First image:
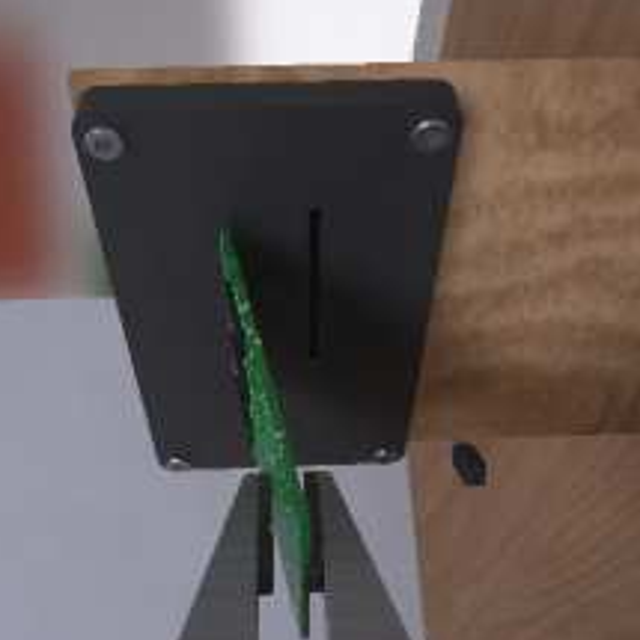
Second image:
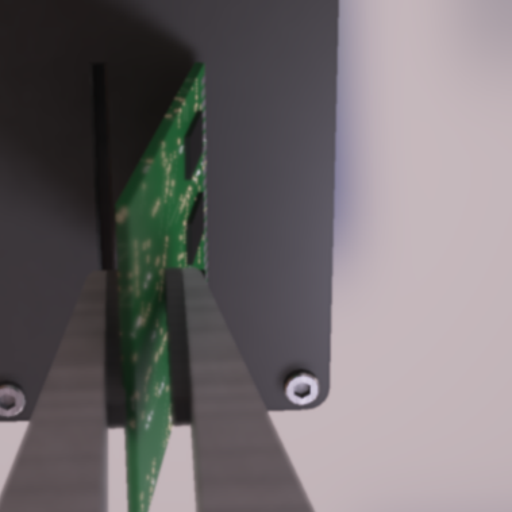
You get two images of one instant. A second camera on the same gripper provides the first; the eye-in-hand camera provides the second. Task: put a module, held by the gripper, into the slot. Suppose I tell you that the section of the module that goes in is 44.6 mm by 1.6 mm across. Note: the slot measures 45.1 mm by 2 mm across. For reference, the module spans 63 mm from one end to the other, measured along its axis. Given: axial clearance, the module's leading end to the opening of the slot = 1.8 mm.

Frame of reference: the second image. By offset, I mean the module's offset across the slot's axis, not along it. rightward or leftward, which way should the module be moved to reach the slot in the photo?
leftward

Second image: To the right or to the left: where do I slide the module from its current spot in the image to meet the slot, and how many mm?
To the left, 17.2 mm

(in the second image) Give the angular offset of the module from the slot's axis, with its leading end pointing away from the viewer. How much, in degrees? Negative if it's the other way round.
0

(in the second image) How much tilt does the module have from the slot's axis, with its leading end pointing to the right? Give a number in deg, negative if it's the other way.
12

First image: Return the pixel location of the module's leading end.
(230, 305)

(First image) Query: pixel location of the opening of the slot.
(314, 293)

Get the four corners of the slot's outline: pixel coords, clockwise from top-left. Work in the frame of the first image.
(310, 211), (321, 211), (318, 360), (309, 361)

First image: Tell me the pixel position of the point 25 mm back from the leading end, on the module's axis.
(256, 401)

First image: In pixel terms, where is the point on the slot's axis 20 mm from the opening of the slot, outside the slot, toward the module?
(319, 371)

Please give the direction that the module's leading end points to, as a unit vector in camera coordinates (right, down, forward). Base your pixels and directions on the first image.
[-0.25, -0.75, 0.62]

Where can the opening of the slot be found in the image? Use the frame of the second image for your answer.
(103, 190)

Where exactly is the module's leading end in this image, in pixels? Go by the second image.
(201, 186)

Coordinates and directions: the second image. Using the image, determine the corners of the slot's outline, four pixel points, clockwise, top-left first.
(92, 65), (104, 65), (113, 306), (102, 307)

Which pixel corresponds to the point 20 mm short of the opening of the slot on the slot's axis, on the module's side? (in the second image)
(100, 236)

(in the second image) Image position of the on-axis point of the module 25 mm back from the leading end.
(178, 247)

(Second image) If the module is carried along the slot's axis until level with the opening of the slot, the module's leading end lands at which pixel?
(201, 182)

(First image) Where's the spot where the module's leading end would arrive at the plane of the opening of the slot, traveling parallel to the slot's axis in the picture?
(231, 298)
